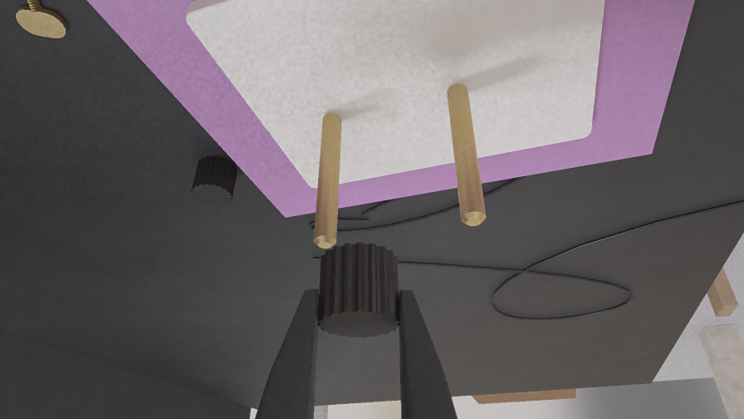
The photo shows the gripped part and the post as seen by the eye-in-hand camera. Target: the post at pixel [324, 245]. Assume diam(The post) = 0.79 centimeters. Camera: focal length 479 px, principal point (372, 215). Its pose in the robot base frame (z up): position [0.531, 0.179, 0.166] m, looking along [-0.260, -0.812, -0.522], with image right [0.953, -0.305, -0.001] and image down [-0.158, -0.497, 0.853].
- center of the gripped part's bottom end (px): (359, 260)
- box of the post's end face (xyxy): [317, 242, 331, 248]
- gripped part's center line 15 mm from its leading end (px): (359, 310)
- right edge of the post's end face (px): (331, 245)
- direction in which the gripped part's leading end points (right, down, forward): [-0.01, -0.85, 0.52]
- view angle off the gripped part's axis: 64 degrees
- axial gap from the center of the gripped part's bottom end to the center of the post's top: 16.2 mm
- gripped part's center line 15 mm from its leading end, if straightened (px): (358, 310)
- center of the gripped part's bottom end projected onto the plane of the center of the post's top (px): (360, 212)
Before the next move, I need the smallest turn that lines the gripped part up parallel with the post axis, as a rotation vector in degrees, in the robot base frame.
[0, -1, 0]
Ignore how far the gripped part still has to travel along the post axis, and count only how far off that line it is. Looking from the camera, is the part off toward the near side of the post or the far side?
Near side
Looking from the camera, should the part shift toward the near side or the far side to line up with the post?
Far side
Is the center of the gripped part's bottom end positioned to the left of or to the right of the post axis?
right
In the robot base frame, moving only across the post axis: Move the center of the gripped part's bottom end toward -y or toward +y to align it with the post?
-y
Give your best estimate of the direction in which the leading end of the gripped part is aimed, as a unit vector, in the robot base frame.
[-0.01, 0.00, -1.00]
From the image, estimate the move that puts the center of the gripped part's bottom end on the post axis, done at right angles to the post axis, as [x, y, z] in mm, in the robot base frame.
[-18.4, -16.4, 0.0]
